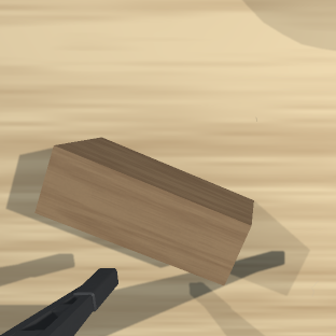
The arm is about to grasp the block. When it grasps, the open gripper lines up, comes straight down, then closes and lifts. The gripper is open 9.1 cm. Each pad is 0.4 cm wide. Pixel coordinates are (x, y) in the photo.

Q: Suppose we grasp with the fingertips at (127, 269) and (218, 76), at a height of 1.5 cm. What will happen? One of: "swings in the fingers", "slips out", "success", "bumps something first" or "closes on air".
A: success
